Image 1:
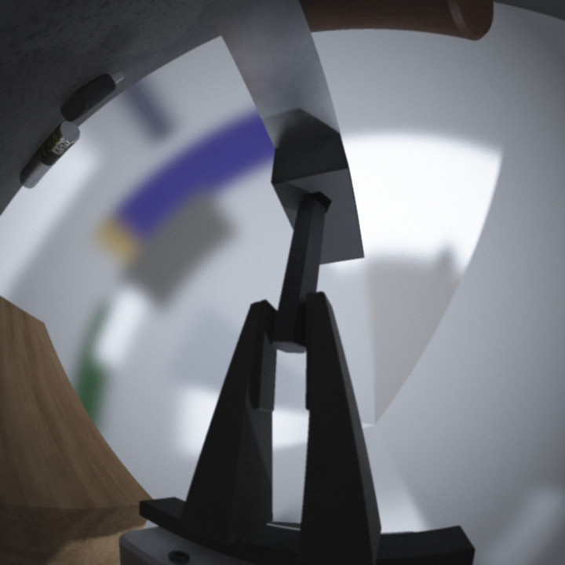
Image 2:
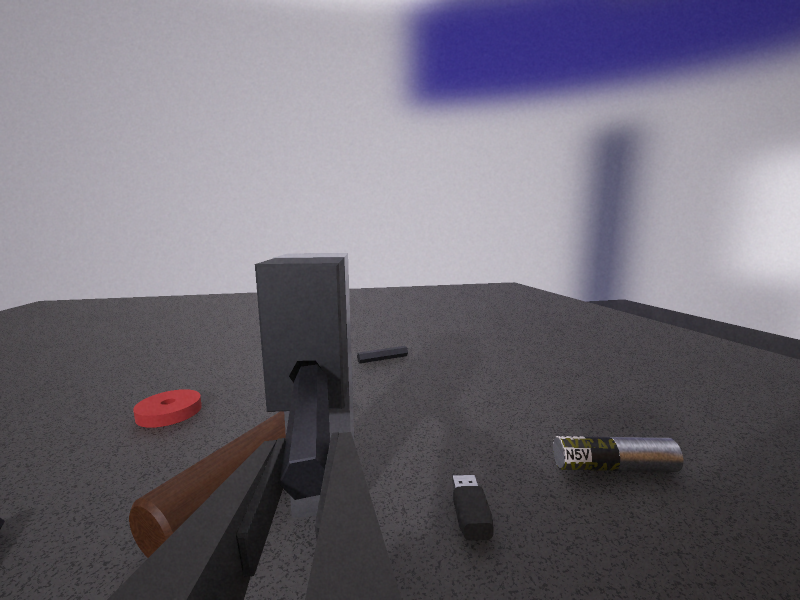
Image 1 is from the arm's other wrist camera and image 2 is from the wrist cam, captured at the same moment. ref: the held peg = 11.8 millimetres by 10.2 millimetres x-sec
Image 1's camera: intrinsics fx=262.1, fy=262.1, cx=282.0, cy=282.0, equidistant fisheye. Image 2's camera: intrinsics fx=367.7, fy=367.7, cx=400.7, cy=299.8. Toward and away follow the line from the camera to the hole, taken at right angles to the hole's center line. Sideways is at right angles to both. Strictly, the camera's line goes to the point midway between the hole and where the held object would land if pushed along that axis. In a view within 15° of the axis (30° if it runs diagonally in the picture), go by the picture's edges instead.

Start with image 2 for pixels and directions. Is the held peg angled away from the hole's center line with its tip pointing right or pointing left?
left
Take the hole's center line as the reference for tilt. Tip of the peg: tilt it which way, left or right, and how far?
7.4° to the right
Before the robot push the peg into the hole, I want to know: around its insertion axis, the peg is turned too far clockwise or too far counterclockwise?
Too far counterclockwise
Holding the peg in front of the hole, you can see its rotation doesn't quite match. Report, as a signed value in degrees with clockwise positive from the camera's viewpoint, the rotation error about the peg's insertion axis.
-3.6 degrees
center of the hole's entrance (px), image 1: x=315, y=204
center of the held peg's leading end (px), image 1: x=311, y=209
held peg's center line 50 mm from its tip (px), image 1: x=291, y=331
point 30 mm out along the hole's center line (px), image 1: x=318, y=266
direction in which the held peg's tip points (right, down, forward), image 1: [0.17, -0.85, 0.50]
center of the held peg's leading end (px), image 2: x=310, y=378
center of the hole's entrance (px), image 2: x=307, y=375
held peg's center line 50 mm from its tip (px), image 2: x=306, y=465
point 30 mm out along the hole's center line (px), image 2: x=290, y=415
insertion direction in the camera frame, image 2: [-0.09, -0.19, 0.98]
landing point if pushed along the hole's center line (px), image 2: x=311, y=375
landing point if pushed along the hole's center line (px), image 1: x=310, y=204
